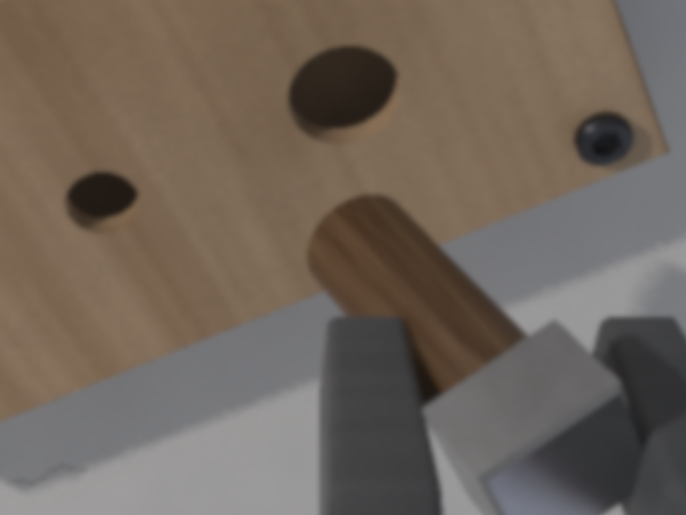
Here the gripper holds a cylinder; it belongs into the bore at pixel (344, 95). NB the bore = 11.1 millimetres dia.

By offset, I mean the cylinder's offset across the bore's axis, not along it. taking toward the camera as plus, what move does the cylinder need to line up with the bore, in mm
+9 mm

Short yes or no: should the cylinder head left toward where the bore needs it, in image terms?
No

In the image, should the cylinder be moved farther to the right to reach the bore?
Yes

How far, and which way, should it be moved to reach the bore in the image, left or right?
2 mm right

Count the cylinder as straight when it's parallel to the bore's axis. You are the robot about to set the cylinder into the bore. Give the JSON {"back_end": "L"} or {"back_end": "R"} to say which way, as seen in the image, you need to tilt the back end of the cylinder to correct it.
{"back_end": "L"}

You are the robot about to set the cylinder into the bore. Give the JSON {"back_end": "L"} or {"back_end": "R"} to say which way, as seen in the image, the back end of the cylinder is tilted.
{"back_end": "R"}

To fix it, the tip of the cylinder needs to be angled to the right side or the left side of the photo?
It needs to be angled to the right side.
